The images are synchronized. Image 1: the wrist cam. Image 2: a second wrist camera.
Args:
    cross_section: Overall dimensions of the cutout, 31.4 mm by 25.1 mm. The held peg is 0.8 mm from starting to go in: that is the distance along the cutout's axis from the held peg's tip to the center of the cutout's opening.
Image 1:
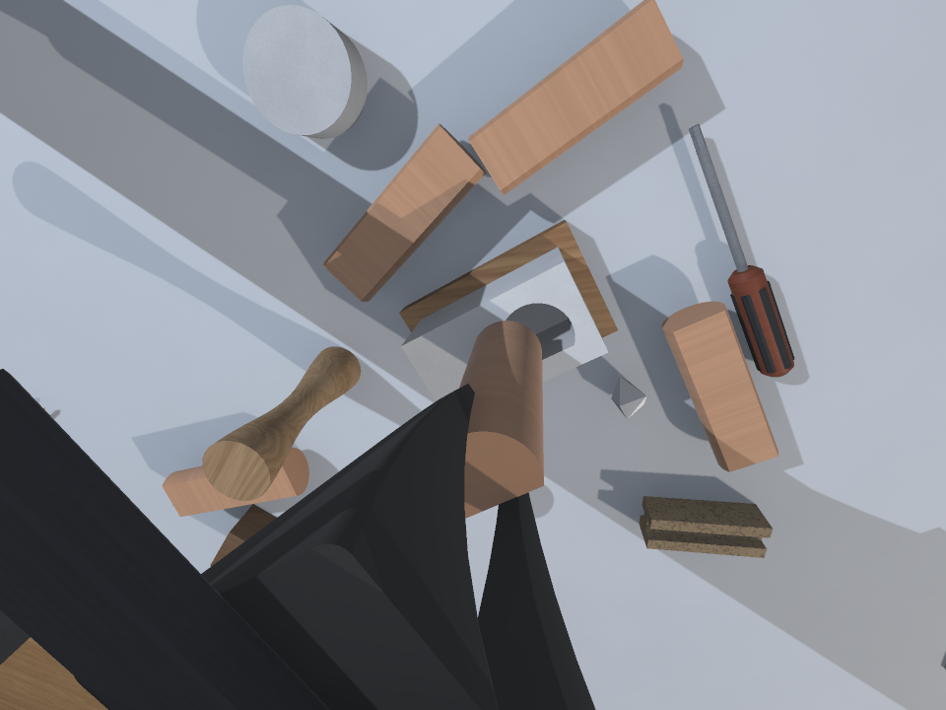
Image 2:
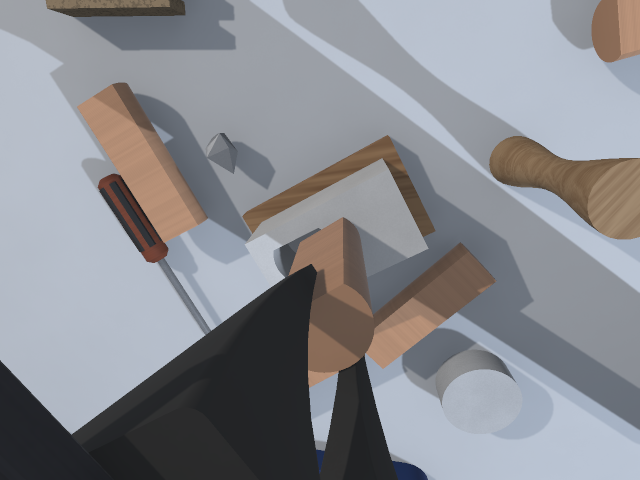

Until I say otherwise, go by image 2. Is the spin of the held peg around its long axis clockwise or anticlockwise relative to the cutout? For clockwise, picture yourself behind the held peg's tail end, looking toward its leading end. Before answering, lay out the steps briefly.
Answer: Across its leading end, its midline runs from (304, 259) to (356, 228)
Matched to the cutout, that would run from (303, 257) to (357, 230)
So it's rolled about 3° anticlockwise
Answer: Anticlockwise

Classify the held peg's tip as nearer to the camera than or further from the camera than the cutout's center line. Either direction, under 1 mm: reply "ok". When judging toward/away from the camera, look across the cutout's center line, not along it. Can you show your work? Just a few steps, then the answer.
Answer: Image 2: leading end at (330, 244), cutout at (304, 255)
Image 1: leading end at (507, 353), cutout at (537, 339)
Let g be the gap along the axis, d the offset away from image 2's camera, and s the offset to the right in image 2
s ≈ 10.8 mm
In image 2 it looks -8.8 mm out along the axis: 0.36 g + 0.93 d - 0.07 s = -8.8
In image 1 it looks 5.2 mm out along the axis: 0.32 g - 0.9 d - 0.29 s = 5.2
Solving: g = 0.8 mm, d = -9.0 mm
Answer: Nearer

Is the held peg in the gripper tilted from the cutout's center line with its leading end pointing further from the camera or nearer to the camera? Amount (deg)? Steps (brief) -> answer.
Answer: If it were straight, the held peg would be seen about 19° from end-on
It's seen about 16° from end-on
Its tail end leans 19 - 16 = 3° nearer to the camera, so its leading end points further from the camera
Answer: Further, 3°
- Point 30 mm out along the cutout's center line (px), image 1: (538, 366)
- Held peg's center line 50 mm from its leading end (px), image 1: (497, 411)
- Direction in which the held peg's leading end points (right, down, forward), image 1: [0.13, -0.40, 0.91]
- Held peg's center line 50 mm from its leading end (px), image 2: (326, 282)
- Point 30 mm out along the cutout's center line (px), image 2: (297, 279)
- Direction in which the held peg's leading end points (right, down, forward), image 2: [0.06, -0.27, 0.96]
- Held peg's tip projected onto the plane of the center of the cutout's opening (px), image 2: (330, 243)
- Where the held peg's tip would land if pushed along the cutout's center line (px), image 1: (507, 352)

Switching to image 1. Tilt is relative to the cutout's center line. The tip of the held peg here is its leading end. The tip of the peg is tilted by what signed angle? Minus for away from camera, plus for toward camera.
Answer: +2°

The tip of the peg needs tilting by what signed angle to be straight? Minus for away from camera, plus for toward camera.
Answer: -2°

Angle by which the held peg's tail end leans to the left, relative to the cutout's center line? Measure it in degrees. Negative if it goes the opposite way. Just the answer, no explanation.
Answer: +1
